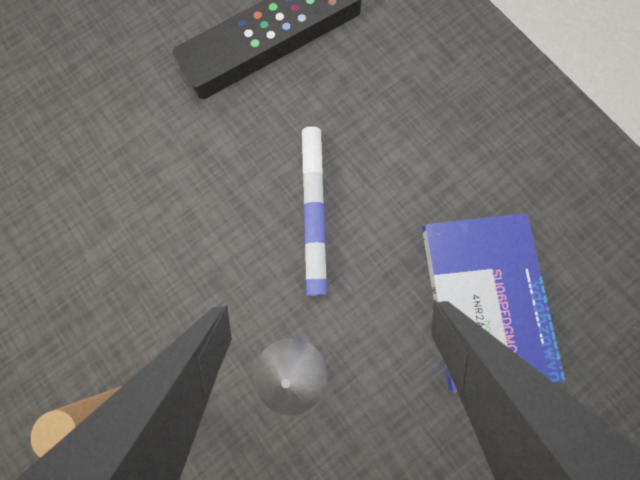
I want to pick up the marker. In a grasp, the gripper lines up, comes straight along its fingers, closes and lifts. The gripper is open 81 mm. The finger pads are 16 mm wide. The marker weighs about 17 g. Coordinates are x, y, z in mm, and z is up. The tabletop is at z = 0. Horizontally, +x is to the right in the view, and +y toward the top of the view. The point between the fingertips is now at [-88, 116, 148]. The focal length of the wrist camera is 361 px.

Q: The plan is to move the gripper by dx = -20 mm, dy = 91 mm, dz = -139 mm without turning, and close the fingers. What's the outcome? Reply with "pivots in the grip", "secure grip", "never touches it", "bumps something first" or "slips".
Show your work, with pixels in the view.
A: Open fingertips: [256, 205] and [354, 202]
Their height above the table: 9 mm
Way in: clear.
The fingers overlap it by 13 mm from their tips.
Width at the pads: 15 mm
Once gripped, the pads press on it head-on.
Weight: about 17 g
Center of mass: [313, 208]
The pads can hold that.
Answer: secure grip
